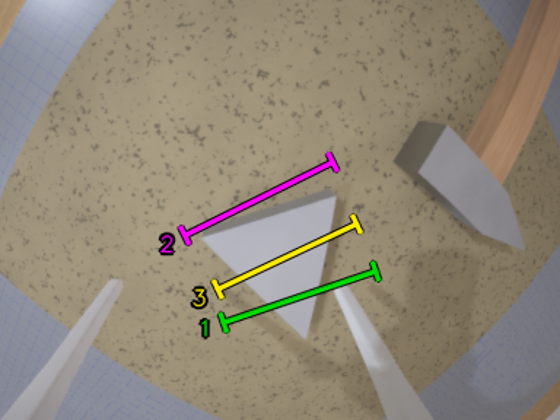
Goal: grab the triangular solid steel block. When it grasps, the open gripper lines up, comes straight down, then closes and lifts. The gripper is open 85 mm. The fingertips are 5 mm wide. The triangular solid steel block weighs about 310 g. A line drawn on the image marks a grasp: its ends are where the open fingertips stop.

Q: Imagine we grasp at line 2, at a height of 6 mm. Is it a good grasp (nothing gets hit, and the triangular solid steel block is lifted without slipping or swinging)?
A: No
